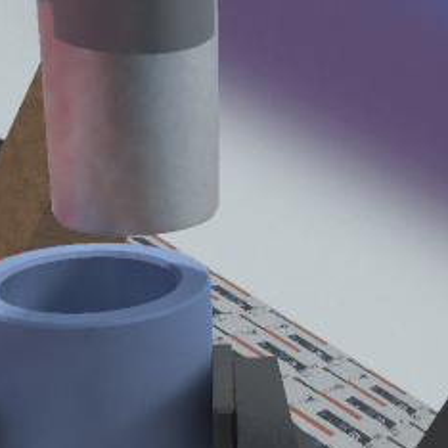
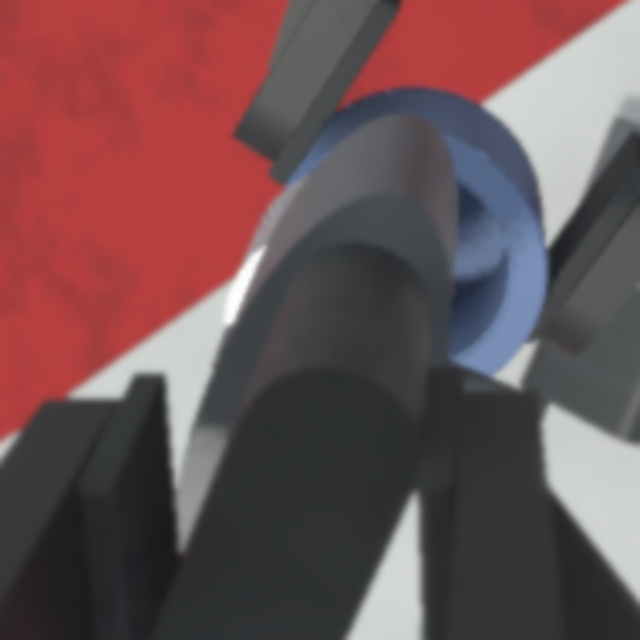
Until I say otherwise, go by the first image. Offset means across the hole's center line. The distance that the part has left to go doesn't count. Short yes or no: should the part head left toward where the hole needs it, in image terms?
Yes

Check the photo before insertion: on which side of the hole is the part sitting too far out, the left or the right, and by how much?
The right, 5.8 mm
